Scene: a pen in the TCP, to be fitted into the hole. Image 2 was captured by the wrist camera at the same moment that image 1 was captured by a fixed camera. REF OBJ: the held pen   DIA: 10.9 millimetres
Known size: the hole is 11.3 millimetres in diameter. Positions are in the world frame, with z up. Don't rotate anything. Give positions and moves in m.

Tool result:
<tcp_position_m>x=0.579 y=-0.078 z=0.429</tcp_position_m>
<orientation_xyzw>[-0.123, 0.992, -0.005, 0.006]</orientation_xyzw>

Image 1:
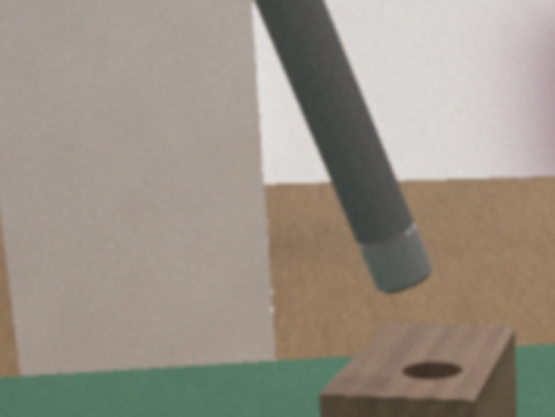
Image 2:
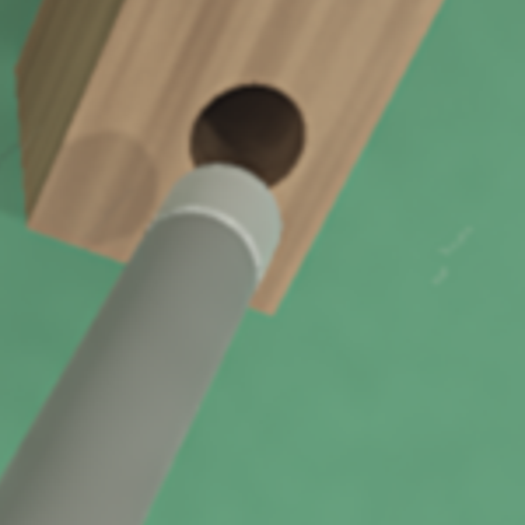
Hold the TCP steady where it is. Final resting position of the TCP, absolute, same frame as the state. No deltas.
x=0.579 y=-0.078 z=0.429
